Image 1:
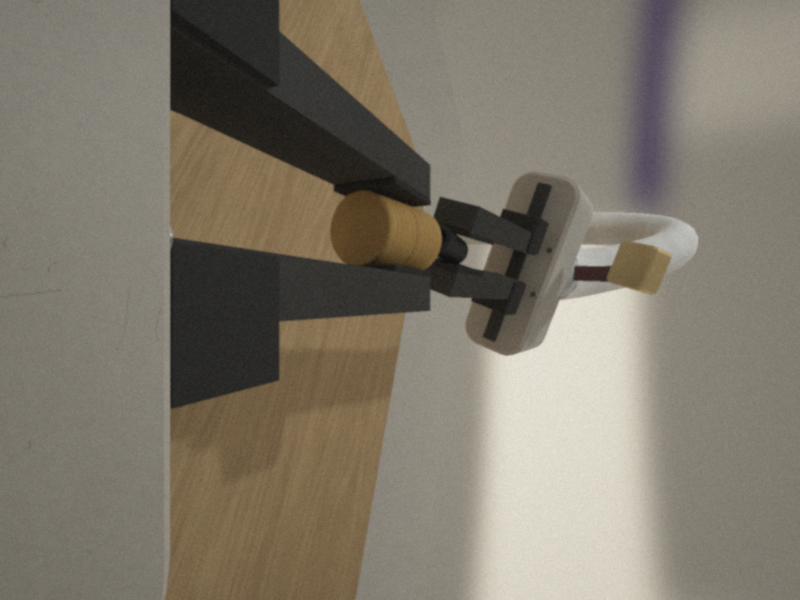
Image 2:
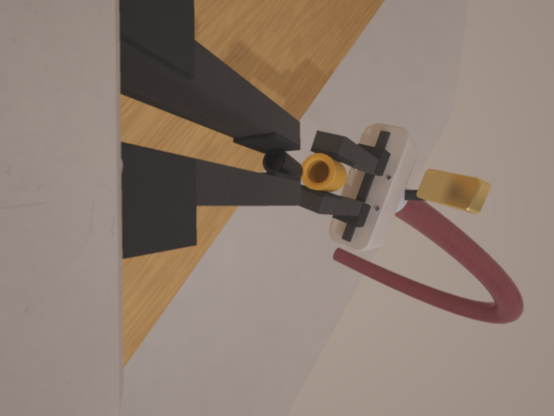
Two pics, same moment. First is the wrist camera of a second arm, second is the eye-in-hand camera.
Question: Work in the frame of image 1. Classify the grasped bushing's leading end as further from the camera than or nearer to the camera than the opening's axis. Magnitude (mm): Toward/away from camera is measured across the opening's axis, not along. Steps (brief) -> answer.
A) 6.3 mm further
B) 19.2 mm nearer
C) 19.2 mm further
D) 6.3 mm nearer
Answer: Image 1: tip at (436, 238), opening at (413, 241)
Image 2: tip at (291, 172), opening at (316, 171)
Let g be the gap along the axis, d the offset away from image 1's camera, and s the offset downward in image 1
s ≈ -3.8 mm
In image 1 it looks 10.3 mm out along the axis: 0.52 g - 0.86 d - 0.02 s = 10.3
In image 2 it looks 14.4 mm out along the axis: 0.33 g + 0.89 d + 0.31 s = 14.4
Solving: g = 30.1 mm, d = 6.3 mm
Answer: A
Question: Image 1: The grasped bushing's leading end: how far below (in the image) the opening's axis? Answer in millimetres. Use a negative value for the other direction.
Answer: -3.8
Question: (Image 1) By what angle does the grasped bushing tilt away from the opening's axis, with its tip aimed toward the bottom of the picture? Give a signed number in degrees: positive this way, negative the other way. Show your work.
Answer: Tip at (436, 238)
20 mm back along its center line: (451, 249)
If it were straight, that would be at (453, 243)
The difference has a component of 6.1 px toward the bottom of the picture
At about 1.92 px/mm, that's 6.1 / 1.92 = 3.2 mm
Its back end leans asin(3.2 / 20) = 9° that way, so its tip points toward the top of the picture
Answer: -9
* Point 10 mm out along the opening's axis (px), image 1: (425, 244)
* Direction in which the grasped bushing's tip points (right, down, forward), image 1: [-0.49, -0.15, -0.86]
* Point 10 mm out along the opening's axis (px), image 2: (312, 169)
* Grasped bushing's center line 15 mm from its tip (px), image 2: (281, 165)
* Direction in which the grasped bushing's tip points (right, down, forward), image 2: [0.44, 0.15, 0.88]
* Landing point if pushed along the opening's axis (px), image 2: (308, 176)
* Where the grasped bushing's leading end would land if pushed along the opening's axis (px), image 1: (403, 229)
